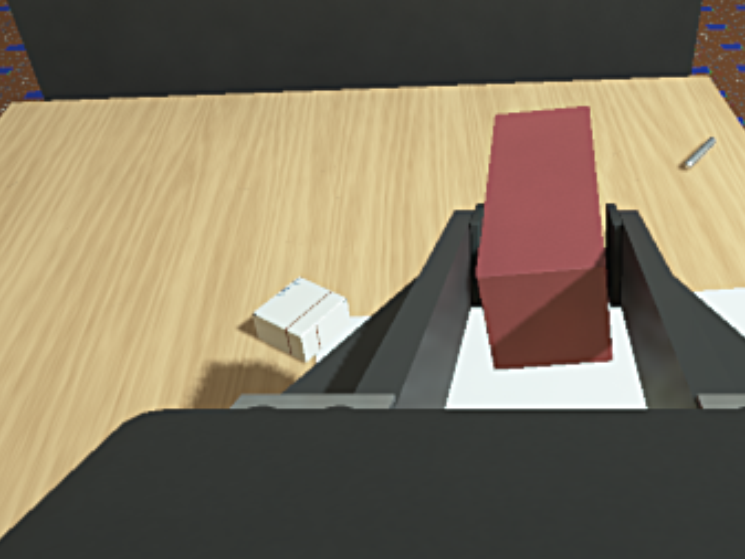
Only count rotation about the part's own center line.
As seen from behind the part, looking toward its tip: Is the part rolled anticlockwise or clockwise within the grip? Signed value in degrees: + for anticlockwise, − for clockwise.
6.0
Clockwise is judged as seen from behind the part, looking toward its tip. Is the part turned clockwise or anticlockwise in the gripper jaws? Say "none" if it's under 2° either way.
anticlockwise
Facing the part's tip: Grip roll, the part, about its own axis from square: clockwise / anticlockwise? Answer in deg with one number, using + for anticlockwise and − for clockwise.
-6.0
